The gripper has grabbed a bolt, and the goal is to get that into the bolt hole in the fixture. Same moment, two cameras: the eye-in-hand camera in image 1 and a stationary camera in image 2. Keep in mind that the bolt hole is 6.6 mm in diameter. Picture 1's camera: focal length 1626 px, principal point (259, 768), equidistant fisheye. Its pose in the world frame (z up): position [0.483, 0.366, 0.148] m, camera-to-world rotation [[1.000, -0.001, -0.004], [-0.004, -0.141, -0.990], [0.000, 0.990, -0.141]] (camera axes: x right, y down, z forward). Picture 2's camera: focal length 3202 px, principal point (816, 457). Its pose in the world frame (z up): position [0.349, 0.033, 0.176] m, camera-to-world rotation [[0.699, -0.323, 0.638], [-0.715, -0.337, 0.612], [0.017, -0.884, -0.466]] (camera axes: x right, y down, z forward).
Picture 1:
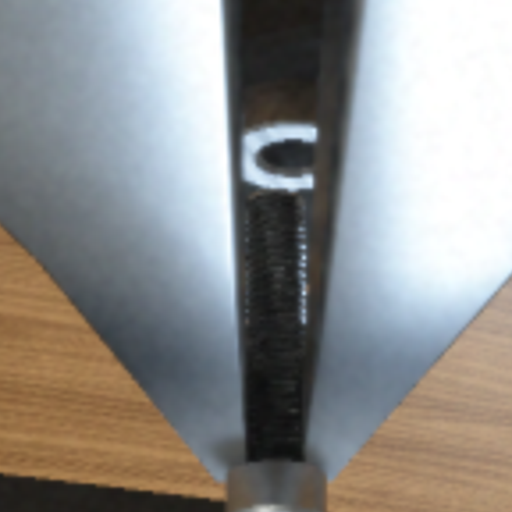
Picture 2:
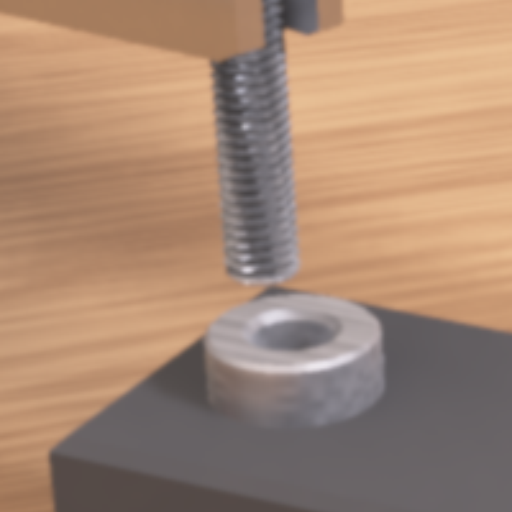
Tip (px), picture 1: (275, 201)
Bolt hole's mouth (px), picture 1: (293, 158)
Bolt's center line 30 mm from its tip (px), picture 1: (276, 489)
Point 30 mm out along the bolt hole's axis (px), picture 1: (295, 438)
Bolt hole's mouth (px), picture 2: (292, 329)
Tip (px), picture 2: (262, 270)
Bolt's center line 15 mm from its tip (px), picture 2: (250, 91)
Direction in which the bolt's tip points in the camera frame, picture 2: [-0.02, 0.88, 0.47]
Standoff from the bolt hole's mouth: 5.4 mm
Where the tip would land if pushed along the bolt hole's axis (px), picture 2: (267, 332)
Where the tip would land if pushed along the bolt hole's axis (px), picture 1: (274, 154)
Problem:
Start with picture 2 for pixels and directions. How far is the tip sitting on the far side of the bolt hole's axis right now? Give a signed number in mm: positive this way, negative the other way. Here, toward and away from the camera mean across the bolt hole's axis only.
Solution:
-0.4
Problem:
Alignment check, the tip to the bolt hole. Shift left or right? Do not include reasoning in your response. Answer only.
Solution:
Right
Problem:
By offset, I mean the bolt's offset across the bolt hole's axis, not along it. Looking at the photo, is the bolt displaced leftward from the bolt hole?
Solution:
Yes
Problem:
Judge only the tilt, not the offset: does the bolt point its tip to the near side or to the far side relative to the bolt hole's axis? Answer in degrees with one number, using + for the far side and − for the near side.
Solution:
0
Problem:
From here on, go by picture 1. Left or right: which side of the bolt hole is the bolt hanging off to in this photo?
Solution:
left
